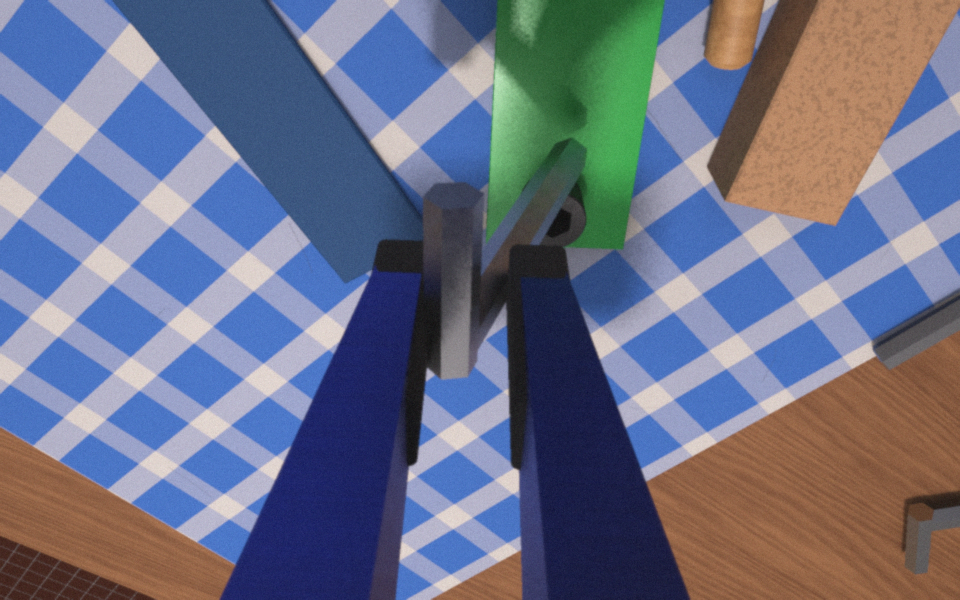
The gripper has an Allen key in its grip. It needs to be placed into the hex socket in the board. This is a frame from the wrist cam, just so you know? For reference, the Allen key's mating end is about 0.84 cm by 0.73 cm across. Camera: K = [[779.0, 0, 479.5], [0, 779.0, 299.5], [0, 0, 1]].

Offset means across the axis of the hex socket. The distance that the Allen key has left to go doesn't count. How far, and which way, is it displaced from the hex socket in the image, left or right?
6.5 mm right
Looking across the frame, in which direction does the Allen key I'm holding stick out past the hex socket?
To the right.
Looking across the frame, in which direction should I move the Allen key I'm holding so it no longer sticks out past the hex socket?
To the left.
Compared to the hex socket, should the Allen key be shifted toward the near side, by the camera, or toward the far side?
Toward the far side, 17.5 mm.
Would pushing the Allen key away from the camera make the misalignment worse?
No
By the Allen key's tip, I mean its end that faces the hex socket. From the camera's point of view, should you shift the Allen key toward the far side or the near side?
The far side
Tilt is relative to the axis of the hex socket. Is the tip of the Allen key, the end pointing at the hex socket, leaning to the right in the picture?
Yes
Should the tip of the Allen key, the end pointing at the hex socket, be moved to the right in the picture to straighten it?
No
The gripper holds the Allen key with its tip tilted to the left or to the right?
The tip is tilted to the right.
